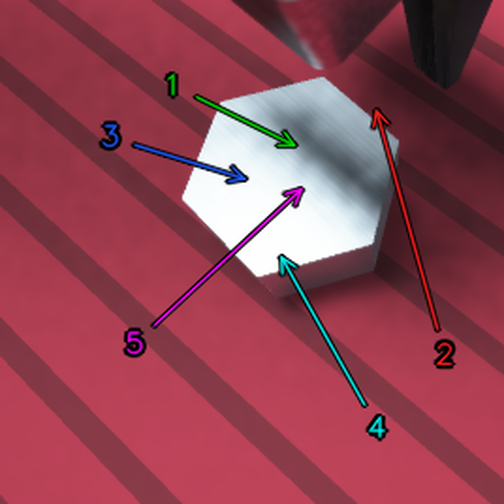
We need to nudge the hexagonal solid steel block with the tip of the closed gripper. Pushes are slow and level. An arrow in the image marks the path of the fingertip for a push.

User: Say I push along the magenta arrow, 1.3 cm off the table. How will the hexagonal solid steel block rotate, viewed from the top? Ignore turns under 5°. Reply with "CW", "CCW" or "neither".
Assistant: neither
